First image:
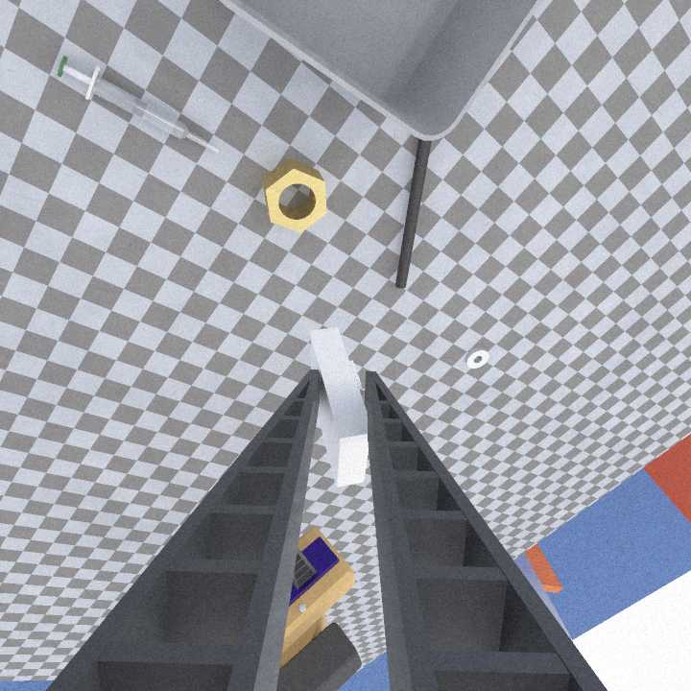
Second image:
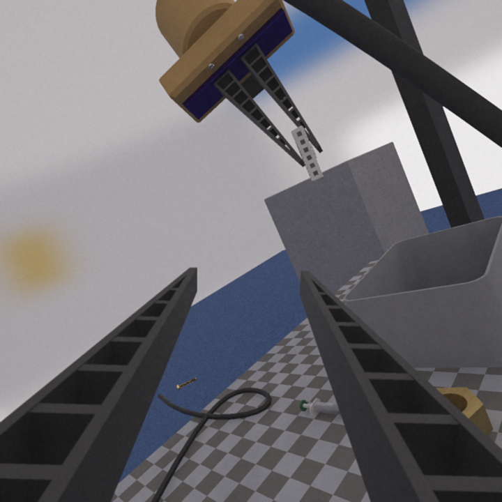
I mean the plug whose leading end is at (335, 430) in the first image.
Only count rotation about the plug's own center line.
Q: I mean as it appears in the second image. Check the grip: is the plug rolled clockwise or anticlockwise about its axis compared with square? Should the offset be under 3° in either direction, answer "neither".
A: Clockwise
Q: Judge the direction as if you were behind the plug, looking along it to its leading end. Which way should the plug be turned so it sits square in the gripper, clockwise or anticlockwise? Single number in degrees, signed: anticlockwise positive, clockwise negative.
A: -15.0
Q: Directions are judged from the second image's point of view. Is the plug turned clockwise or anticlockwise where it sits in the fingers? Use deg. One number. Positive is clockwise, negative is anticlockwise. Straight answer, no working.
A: 15.0
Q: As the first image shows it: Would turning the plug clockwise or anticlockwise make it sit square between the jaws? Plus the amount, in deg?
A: 15.0° clockwise
